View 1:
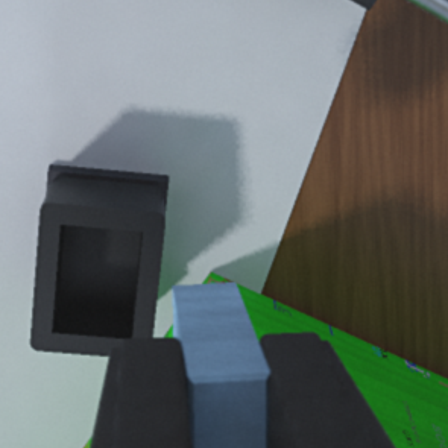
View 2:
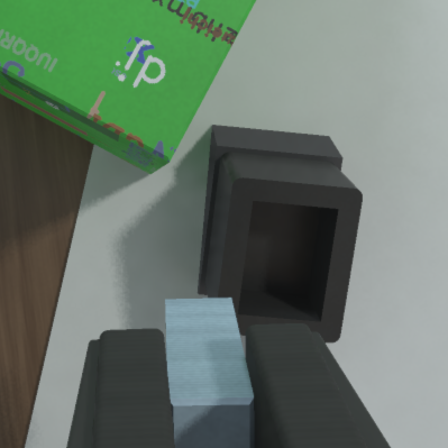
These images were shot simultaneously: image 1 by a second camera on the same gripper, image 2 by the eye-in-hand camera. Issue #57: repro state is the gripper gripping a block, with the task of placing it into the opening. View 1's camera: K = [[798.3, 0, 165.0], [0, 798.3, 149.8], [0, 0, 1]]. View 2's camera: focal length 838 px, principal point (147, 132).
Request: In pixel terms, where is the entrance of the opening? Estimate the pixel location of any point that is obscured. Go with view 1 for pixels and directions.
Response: (96, 283)

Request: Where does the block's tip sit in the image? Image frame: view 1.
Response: (204, 330)

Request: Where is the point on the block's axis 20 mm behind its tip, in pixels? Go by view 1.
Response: (219, 391)

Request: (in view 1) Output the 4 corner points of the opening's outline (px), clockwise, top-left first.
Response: (60, 224), (143, 231), (132, 339), (51, 333)

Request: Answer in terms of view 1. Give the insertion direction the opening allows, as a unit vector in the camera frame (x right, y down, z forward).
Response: [-0.03, -0.21, 0.98]

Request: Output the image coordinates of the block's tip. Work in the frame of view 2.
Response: (198, 347)

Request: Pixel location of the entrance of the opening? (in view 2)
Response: (287, 262)

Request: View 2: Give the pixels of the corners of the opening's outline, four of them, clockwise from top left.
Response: (252, 200), (338, 208), (321, 321), (237, 314)

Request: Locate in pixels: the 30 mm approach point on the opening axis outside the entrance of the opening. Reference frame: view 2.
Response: (321, 329)

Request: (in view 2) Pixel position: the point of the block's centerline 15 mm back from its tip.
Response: (204, 395)

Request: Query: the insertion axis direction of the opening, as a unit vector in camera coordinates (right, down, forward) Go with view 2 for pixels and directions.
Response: [-0.02, -0.21, 0.98]

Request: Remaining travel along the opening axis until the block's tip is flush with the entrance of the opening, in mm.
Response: 29.7 mm

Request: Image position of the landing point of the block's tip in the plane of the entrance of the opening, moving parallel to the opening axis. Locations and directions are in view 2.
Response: (186, 277)

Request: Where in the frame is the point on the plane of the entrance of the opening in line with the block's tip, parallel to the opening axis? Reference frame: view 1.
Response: (192, 268)

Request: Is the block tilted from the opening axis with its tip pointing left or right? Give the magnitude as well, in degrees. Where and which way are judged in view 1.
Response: 2 deg left

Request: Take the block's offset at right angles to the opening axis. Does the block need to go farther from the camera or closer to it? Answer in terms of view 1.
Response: Farther from the camera, by 2.8 mm.

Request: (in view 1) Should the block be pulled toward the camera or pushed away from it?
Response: pushed

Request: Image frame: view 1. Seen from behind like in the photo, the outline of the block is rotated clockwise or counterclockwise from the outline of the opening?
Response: counterclockwise

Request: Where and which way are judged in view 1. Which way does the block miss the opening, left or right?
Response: right

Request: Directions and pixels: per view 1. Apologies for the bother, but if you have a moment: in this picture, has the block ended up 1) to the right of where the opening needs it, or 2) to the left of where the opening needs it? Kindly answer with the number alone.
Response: 1

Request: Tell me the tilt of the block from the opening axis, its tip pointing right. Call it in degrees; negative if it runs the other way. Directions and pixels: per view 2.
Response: 1
